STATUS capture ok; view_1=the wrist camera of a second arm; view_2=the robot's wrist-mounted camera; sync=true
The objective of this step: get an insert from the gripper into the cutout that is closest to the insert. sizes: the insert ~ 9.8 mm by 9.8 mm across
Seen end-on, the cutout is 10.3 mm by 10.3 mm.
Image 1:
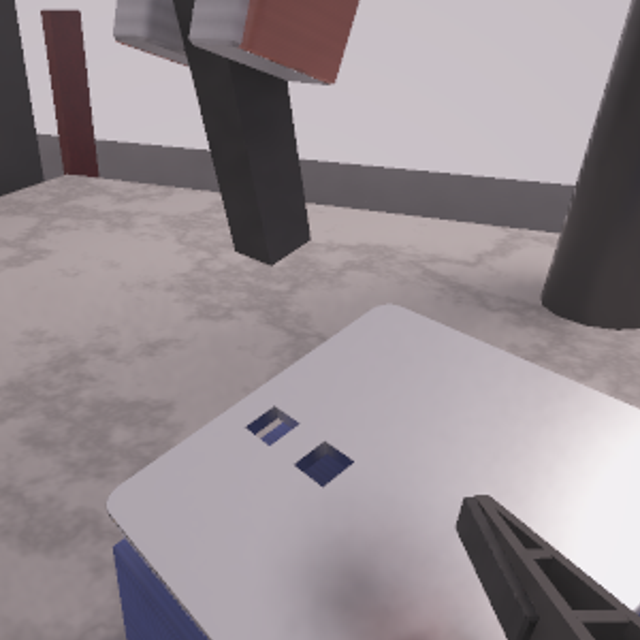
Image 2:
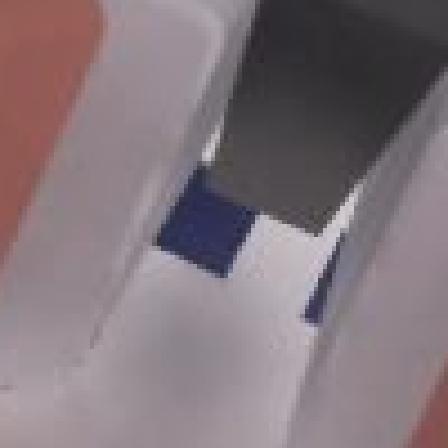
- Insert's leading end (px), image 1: (272, 246)
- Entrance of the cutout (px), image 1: (323, 463)
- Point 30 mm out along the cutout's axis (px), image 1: (305, 366)
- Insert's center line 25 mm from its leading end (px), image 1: (243, 98)
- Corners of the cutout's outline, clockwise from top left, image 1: (293, 464), (324, 440), (355, 461), (322, 487)
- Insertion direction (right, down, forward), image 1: [0.22, 0.69, 0.69]
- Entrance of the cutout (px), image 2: (204, 214)
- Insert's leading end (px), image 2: (286, 156)
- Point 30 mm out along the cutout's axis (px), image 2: (220, 166)
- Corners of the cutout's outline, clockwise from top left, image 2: (185, 150), (269, 192), (224, 280), (138, 237)
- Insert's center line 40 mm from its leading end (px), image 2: (346, 35)
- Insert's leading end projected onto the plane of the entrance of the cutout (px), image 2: (241, 247)
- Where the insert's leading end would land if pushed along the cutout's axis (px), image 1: (313, 449)
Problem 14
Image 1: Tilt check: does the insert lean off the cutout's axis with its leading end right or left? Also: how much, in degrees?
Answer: 0.0°
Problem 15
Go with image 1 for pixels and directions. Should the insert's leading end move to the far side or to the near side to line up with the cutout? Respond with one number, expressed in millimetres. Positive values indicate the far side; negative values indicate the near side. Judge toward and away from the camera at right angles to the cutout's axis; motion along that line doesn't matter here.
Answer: -4.9
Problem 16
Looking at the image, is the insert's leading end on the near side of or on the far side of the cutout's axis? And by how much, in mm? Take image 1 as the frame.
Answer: Far side, 4.9 mm
